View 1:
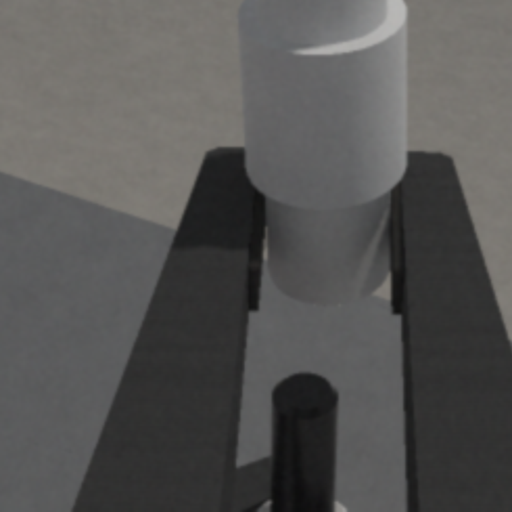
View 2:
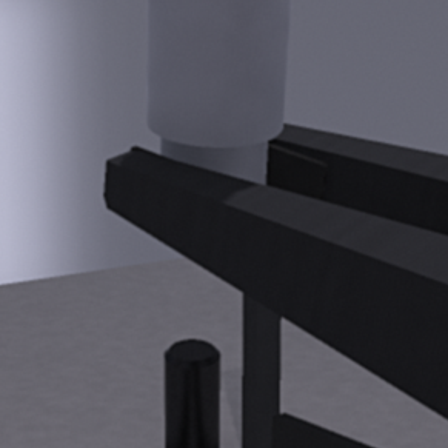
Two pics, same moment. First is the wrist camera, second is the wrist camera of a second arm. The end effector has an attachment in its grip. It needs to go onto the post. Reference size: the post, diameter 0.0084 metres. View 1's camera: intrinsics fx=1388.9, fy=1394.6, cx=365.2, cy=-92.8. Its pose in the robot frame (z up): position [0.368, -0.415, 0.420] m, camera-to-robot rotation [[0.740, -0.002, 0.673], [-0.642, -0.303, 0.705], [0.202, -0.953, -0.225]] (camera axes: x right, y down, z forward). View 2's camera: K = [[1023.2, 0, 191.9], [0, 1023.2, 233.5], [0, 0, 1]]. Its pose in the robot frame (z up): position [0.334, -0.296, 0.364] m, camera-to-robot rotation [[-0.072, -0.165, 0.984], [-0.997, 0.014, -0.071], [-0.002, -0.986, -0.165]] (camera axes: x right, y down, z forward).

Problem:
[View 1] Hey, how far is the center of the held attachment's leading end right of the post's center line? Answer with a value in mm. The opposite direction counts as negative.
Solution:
+3
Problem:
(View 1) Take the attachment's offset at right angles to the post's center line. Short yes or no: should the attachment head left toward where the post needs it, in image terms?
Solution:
Yes
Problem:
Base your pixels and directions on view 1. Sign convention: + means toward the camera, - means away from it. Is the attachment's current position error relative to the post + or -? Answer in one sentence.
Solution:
The error is +.
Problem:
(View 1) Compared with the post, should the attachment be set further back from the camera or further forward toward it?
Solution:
Further back
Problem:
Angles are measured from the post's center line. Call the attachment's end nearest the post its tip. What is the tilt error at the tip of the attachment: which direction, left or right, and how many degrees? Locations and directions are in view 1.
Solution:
Right, 3°
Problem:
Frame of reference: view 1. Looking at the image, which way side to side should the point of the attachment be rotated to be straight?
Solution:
Left
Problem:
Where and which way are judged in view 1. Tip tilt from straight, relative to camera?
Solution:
4° away from the camera.
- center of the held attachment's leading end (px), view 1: [329, 266]
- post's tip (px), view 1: [305, 390]
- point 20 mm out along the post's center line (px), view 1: [308, 253]
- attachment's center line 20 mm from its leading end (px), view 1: [325, 122]
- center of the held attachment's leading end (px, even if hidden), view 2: [210, 223]
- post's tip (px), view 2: [192, 349]
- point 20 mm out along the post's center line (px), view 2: [192, 221]
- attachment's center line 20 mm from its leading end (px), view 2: [216, 86]
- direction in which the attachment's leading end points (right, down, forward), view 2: [-0.03, 0.90, 0.44]
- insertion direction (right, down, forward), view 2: [0.00, 0.93, 0.37]
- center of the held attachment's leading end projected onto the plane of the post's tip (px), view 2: [210, 345]
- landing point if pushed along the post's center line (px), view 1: [325, 398]
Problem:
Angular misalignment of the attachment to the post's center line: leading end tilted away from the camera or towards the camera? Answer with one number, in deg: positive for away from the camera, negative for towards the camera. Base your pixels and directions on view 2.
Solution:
+4
